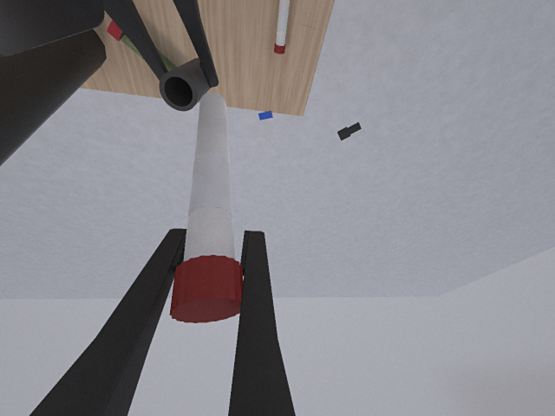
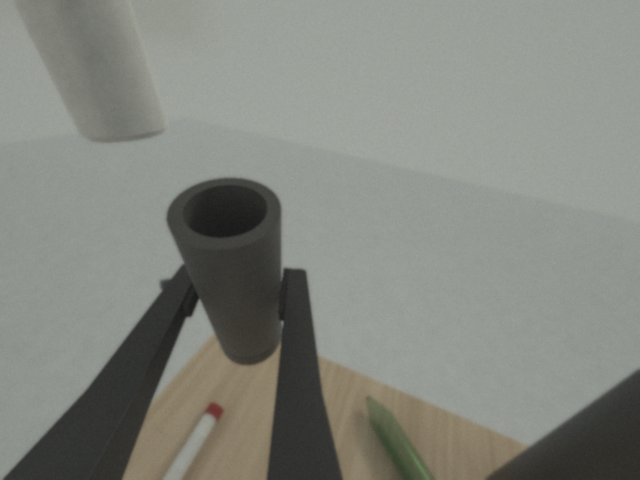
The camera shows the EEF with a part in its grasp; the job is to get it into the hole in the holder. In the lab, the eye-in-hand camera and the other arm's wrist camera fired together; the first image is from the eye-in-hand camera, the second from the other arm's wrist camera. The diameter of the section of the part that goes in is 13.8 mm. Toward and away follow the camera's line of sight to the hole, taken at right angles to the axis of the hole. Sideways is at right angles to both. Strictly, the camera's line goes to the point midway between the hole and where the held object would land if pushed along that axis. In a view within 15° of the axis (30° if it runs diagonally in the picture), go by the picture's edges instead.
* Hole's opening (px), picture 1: x=178, y=92
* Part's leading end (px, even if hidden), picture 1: x=213, y=104
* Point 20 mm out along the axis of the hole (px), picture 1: x=165, y=102
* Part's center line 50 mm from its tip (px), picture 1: x=212, y=162
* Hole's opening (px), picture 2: x=226, y=208
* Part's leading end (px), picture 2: x=128, y=133
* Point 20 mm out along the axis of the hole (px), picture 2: x=203, y=92
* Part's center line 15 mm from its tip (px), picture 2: x=86, y=28
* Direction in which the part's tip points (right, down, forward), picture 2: [0.00, 0.82, 0.57]
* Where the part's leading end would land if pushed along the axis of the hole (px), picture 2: x=145, y=173
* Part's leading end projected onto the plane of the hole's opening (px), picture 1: x=216, y=100
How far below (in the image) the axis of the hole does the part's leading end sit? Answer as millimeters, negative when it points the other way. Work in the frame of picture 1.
4.4
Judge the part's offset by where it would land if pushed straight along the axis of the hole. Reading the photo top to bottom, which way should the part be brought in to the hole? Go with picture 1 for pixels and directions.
Toward the top
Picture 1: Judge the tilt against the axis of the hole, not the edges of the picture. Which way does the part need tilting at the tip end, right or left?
Right
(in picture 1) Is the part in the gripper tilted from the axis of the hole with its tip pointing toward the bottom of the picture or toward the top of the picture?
Up
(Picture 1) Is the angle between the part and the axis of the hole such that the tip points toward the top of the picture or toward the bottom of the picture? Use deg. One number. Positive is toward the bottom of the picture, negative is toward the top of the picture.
-10
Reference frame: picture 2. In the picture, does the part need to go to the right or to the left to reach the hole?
It needs to go to the right.
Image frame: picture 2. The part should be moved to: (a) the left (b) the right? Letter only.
b
